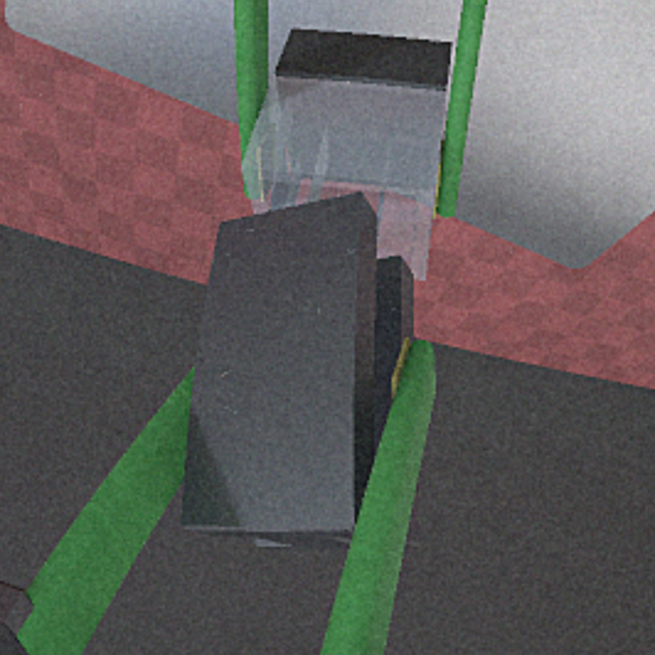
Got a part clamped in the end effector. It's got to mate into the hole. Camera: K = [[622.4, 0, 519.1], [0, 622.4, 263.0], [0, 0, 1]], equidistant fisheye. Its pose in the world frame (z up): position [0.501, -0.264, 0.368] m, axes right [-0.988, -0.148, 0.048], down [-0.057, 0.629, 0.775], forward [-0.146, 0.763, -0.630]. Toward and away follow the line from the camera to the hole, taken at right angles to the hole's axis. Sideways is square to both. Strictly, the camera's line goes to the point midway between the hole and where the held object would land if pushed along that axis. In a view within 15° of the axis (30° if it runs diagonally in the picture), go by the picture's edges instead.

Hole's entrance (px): (341, 230)
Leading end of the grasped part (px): (320, 247)
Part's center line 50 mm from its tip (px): (308, 464)
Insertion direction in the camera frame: [0.01, -0.87, 0.50]
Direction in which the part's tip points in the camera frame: [-0.09, -0.85, 0.51]
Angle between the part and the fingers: 37 degrees
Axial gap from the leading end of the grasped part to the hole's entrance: 10.4 mm
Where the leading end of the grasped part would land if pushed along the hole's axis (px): (328, 209)
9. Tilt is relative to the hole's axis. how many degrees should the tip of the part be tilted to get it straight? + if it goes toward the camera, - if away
+3°
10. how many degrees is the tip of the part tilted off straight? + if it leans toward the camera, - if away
-3°
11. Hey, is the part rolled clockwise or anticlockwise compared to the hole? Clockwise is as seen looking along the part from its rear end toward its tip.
Anticlockwise
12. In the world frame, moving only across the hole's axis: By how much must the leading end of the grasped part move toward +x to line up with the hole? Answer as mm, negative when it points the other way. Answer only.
-2.6
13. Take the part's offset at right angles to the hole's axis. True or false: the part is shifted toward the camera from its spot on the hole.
True
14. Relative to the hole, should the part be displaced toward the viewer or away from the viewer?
Away from the viewer
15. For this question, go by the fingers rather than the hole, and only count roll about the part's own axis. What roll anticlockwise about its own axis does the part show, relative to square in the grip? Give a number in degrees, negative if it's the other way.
10
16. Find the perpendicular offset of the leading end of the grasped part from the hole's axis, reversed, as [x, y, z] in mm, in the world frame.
[-2.6, 8.7, -1.4]
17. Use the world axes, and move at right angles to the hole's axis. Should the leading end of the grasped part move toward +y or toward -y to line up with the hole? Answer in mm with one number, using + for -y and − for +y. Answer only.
-8.7
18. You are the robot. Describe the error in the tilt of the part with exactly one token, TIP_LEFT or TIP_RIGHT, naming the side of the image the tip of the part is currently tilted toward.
TIP_LEFT
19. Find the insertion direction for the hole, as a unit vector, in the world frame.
[-0.03, -0.17, -0.99]
